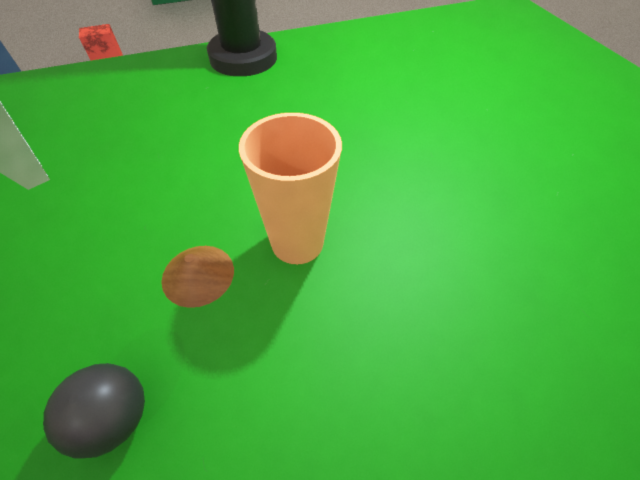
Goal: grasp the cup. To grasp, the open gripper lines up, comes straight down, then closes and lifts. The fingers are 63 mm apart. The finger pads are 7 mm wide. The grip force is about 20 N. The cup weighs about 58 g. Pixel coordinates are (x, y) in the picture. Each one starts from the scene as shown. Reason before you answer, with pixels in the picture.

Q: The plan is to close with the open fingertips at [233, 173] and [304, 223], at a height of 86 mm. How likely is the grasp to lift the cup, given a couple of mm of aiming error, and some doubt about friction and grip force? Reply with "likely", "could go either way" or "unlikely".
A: Way in: clear.
The fingers overlap it by 20 mm from their tips.
They meet a corner or a slope.
That's too steep for friction to hold.
Answer: unlikely

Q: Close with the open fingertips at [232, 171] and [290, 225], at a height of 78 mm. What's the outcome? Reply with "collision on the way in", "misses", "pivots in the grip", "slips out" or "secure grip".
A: Way in: clear.
The fingers overlap it by 28 mm from their tips.
They meet a corner or a slope.
That's too steep for friction to hold.
Answer: slips out
